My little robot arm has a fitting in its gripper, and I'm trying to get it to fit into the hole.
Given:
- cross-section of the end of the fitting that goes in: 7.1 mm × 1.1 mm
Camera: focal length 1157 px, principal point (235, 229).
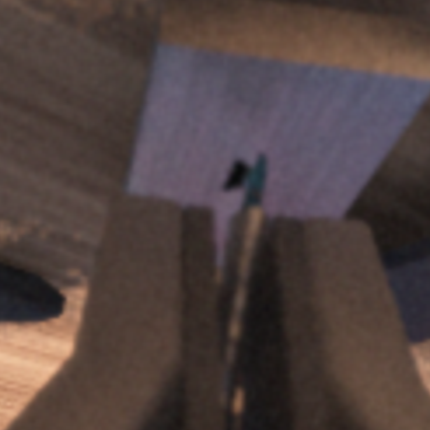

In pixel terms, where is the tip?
(259, 164)
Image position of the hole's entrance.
(237, 176)
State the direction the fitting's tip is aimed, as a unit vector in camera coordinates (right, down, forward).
[0.16, -0.92, 0.36]
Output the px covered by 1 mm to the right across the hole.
10.6
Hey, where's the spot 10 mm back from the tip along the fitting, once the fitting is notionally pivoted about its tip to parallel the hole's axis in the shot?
(253, 274)
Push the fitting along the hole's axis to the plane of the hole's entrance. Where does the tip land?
(260, 133)
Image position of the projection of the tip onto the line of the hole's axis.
(236, 205)
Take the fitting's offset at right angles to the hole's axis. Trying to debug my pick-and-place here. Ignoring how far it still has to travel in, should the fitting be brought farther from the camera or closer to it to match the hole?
Farther
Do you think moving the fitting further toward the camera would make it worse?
Yes
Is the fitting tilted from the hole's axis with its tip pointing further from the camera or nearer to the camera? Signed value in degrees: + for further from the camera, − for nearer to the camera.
1
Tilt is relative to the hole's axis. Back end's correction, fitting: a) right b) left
a
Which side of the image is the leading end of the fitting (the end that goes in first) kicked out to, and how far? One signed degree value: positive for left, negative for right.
-6°
